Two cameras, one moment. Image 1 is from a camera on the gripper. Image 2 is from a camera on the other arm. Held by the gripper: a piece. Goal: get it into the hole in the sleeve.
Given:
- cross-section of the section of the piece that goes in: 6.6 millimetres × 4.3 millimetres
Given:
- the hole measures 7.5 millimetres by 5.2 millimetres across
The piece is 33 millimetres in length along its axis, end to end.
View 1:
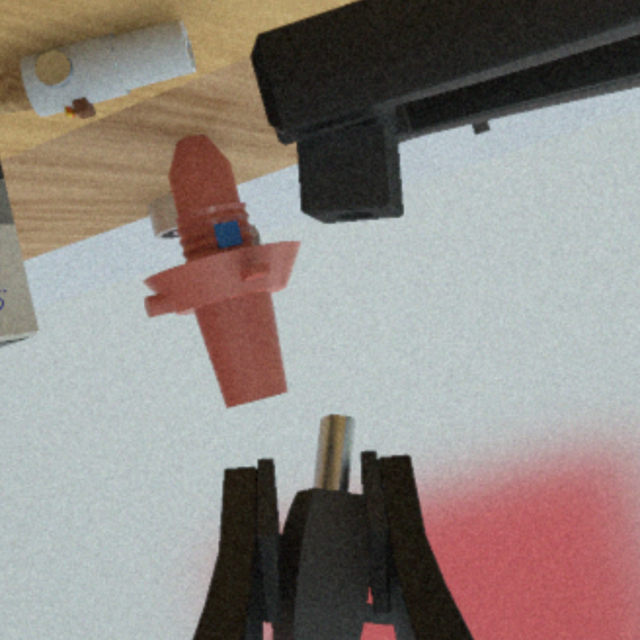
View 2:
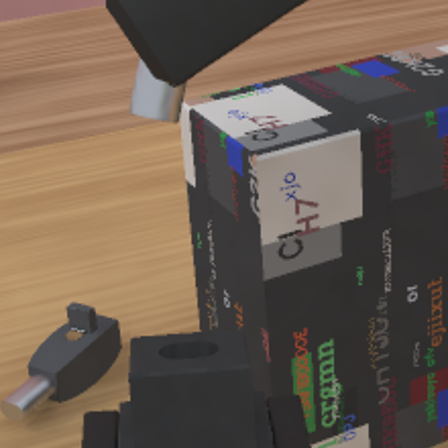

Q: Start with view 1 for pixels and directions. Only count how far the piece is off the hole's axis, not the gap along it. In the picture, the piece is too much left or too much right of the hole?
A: Too much left
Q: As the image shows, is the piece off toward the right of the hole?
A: No
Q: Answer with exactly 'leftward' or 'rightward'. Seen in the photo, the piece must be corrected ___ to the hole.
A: rightward
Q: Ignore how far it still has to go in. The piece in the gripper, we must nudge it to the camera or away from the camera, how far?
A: To the camera, 3.1 mm.
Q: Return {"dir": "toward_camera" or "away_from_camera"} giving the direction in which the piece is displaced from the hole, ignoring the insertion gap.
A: {"dir": "away_from_camera"}
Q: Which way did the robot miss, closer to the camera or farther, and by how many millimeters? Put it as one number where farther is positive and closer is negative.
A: +3.1 mm
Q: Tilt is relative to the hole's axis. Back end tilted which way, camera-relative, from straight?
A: Toward the camera.
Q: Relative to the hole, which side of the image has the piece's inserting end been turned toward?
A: Right
